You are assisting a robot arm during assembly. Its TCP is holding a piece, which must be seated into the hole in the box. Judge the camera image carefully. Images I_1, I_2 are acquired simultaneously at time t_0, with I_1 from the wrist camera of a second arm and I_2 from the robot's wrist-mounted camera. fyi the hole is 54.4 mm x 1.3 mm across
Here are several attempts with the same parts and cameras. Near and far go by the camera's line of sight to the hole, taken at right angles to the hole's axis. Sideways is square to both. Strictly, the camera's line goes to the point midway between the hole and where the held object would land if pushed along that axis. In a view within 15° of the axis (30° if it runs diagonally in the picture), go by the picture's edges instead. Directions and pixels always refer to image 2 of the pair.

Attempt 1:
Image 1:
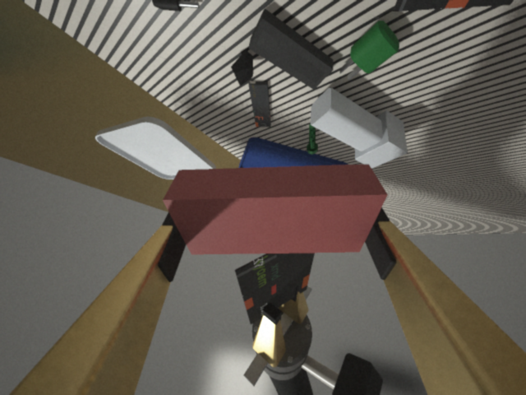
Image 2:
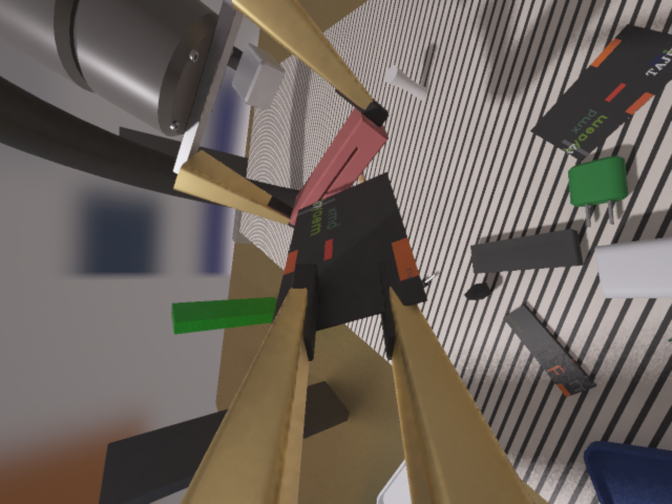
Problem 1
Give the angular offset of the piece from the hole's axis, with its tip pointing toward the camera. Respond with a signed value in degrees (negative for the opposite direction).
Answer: 0
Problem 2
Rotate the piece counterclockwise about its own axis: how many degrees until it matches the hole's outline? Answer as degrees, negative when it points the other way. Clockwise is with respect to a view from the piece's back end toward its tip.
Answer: 30
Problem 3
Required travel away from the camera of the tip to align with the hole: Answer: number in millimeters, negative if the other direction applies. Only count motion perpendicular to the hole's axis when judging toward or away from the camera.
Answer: 2.4
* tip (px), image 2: (340, 192)
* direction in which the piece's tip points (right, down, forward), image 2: [0.01, -0.65, 0.76]
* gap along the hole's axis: 10.8 mm

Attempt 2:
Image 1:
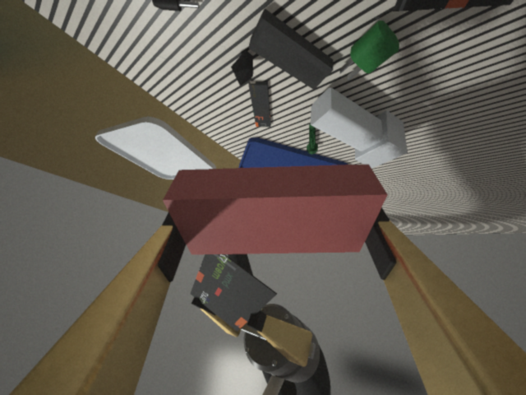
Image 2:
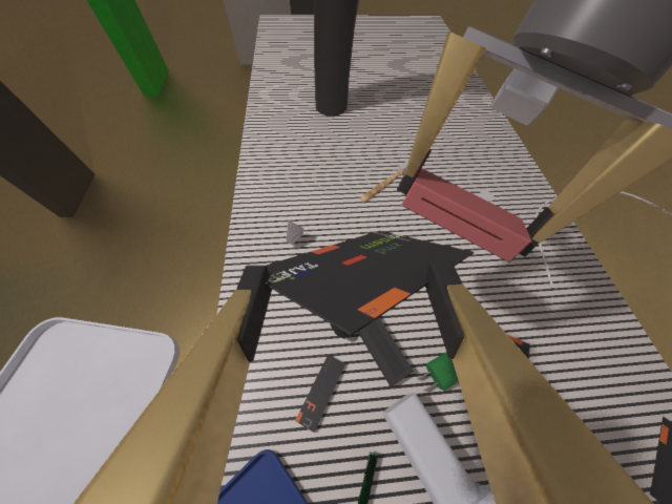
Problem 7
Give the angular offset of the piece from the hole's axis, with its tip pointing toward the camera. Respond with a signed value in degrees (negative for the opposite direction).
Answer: -11
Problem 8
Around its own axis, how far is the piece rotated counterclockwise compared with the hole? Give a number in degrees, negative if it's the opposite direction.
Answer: 28
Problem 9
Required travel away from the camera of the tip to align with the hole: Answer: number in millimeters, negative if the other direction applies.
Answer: 2.0
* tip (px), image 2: (420, 240)
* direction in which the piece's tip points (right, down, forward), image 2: [0.70, -0.24, 0.67]
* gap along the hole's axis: 37.8 mm

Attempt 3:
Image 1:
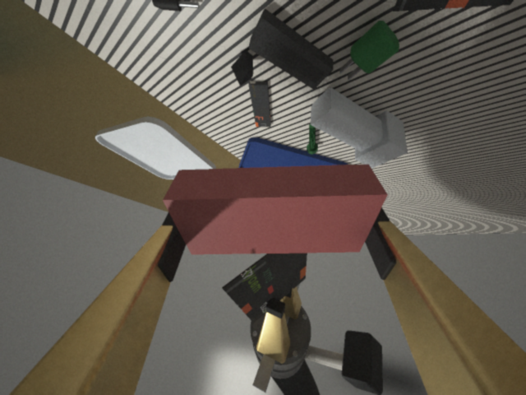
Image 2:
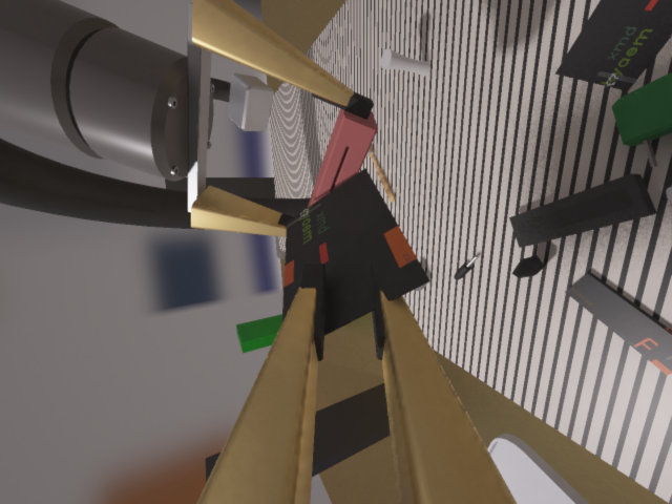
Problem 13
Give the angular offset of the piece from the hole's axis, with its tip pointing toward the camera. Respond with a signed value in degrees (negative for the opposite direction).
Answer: -3
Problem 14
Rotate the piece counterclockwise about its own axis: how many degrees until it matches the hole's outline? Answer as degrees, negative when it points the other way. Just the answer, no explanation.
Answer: 36
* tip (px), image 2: (324, 196)
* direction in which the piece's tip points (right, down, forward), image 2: [-0.13, -0.62, 0.78]
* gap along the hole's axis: 5.3 mm

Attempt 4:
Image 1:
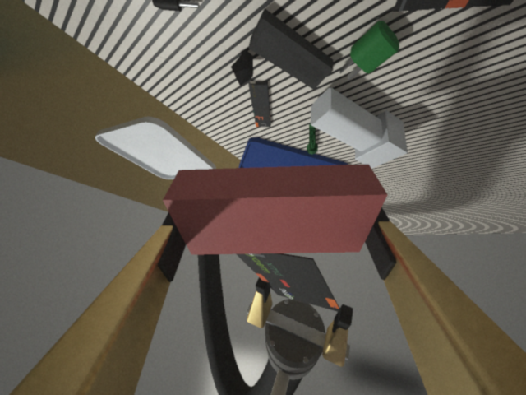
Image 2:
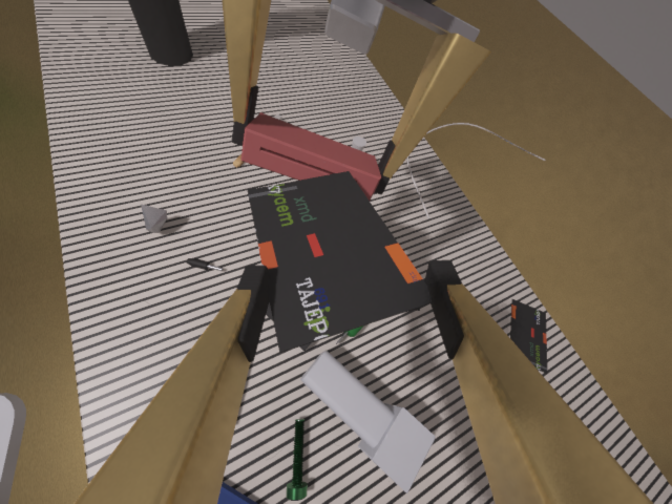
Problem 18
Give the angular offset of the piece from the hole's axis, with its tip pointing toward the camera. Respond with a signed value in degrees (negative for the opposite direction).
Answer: 3
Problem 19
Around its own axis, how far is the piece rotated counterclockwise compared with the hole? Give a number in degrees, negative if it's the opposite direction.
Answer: 22
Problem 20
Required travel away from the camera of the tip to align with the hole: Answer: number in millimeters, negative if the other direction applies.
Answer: -3.1
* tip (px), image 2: (300, 180)
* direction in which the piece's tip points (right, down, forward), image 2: [-0.33, -0.71, 0.62]
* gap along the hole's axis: 14.1 mm

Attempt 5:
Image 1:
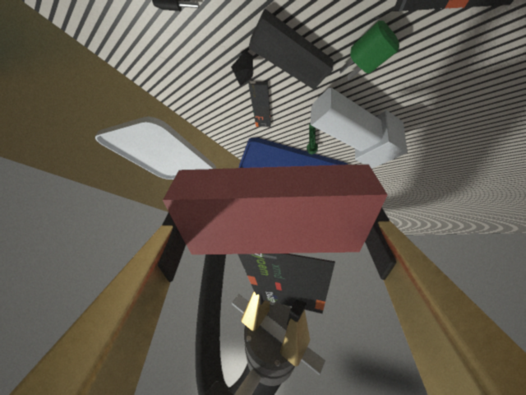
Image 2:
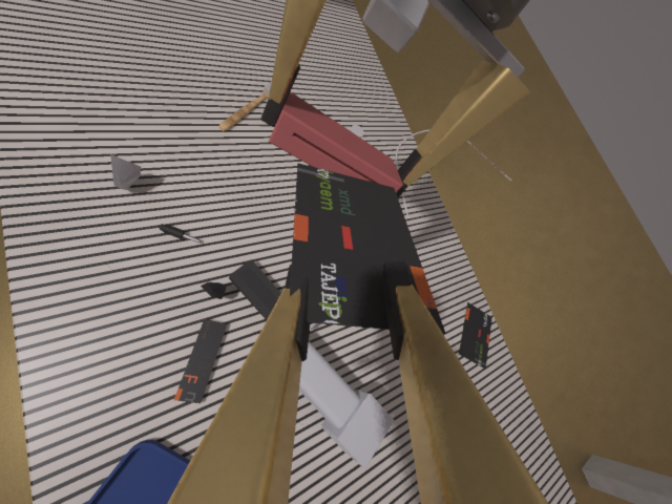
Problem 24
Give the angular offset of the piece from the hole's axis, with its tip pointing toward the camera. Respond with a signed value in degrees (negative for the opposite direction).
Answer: 5
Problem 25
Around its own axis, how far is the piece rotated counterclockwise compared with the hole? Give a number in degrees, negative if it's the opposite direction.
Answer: 14
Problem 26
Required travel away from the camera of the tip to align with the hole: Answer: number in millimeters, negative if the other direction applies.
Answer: -3.5
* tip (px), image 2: (348, 176)
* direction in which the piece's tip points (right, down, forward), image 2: [-0.07, -0.75, 0.66]
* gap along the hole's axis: 10.7 mm

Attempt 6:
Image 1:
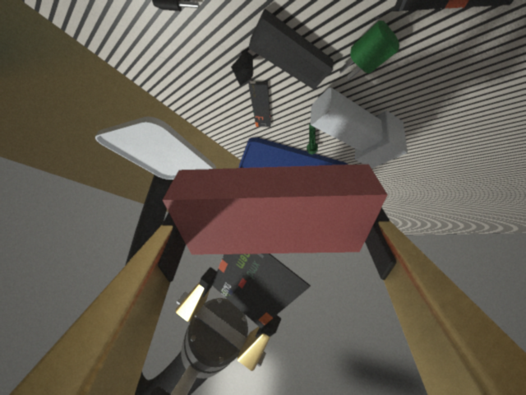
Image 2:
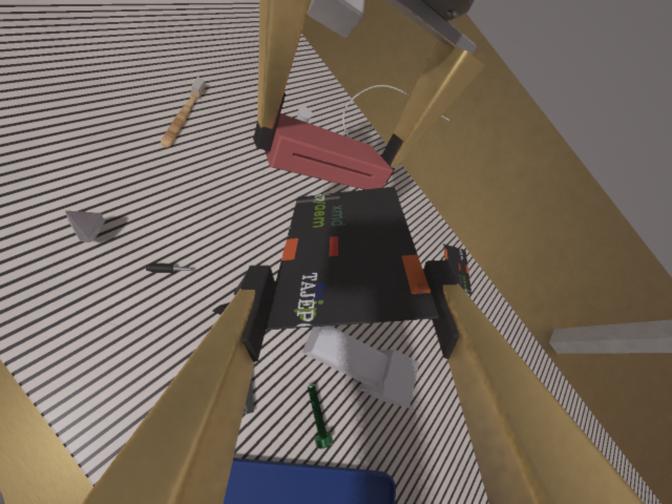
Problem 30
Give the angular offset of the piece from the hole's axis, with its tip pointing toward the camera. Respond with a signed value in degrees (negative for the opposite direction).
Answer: -18
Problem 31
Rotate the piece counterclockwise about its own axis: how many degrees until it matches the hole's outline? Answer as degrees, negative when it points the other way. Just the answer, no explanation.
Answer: -32
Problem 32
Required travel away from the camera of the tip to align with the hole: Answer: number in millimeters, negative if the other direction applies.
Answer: -2.6
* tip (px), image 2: (345, 192)
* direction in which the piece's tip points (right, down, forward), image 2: [0.01, -0.65, 0.76]
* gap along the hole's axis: 19.7 mm
